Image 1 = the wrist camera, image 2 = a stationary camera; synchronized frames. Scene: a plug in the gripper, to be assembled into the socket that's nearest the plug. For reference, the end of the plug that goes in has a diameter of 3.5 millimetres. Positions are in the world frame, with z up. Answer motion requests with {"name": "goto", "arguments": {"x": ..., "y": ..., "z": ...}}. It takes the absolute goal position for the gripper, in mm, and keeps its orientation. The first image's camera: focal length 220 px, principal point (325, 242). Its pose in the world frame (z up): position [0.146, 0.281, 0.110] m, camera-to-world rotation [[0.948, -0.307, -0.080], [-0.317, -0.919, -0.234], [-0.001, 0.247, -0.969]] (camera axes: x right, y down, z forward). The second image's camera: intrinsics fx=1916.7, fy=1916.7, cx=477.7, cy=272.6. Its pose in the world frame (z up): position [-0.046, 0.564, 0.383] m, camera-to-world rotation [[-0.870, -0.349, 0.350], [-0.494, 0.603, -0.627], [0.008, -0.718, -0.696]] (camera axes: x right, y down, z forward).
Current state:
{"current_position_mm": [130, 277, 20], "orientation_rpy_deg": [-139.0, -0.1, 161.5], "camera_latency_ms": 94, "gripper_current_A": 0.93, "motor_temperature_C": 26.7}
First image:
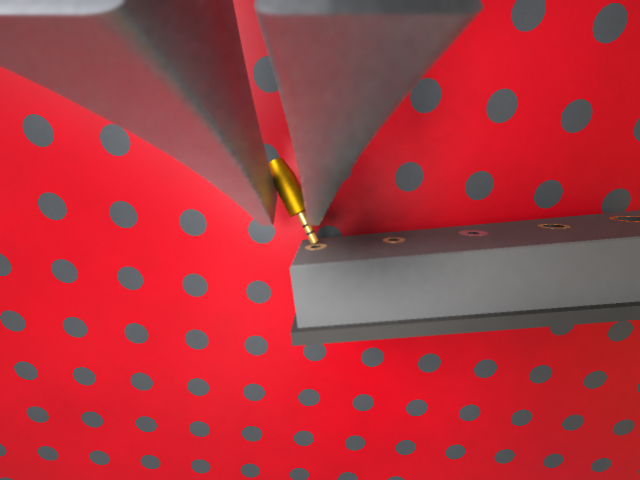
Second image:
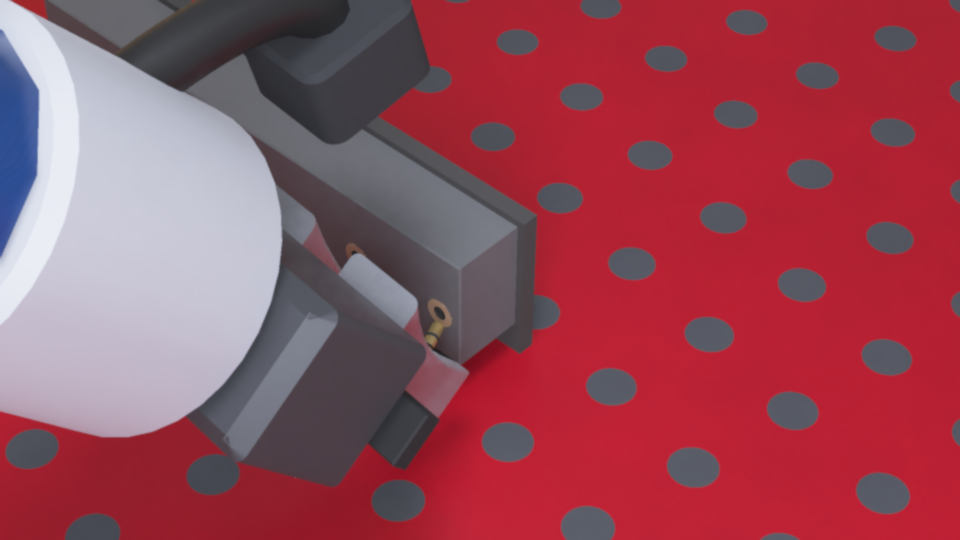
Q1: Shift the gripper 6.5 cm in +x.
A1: {"name": "goto", "arguments": {"x": 195, "y": 277, "z": 20}}
